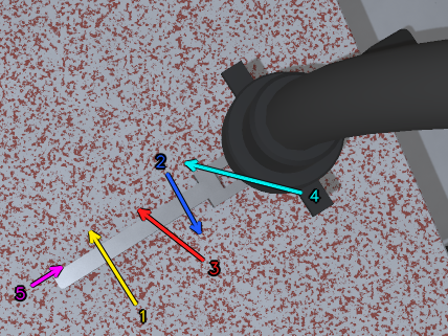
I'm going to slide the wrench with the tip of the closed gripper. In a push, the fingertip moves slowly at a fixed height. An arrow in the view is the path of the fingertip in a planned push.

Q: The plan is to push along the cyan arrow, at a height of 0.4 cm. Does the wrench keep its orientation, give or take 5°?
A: No.
